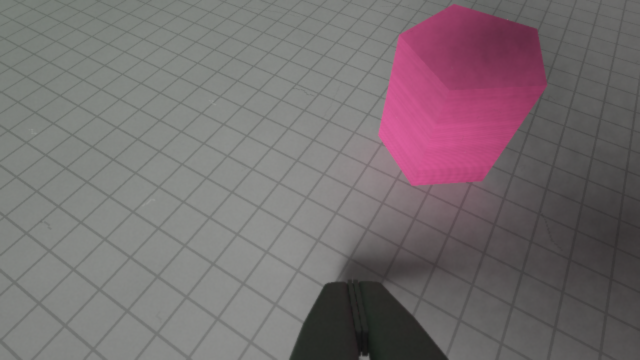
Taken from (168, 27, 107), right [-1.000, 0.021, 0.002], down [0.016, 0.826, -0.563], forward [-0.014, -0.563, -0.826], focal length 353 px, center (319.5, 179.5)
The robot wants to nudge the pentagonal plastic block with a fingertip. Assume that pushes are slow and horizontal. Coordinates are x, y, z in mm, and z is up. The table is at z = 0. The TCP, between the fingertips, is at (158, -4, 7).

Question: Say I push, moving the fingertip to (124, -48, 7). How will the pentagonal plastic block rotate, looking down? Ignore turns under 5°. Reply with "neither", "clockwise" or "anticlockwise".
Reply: neither

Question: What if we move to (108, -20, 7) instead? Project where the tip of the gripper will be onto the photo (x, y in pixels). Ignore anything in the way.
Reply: (507, 236)

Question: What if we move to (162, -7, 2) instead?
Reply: (338, 283)

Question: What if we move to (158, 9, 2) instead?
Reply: (354, 342)
